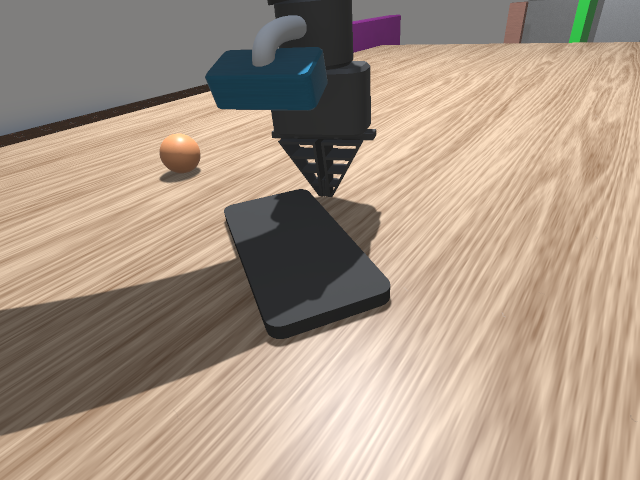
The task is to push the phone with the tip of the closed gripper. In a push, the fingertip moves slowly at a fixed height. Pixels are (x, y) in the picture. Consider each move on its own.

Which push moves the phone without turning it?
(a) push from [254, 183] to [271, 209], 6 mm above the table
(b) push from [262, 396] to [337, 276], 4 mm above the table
(a)

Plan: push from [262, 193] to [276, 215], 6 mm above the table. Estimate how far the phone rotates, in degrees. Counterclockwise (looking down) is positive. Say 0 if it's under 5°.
0

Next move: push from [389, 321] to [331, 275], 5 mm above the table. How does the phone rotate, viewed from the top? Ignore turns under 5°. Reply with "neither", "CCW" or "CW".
neither

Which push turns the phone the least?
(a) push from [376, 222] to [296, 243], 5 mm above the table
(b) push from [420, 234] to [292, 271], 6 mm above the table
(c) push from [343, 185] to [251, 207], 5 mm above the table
(a)

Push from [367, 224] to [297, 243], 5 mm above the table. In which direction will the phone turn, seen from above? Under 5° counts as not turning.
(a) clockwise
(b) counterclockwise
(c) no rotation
c

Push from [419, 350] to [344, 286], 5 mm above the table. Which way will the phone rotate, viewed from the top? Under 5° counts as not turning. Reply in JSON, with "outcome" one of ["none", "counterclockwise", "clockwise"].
{"outcome": "none"}
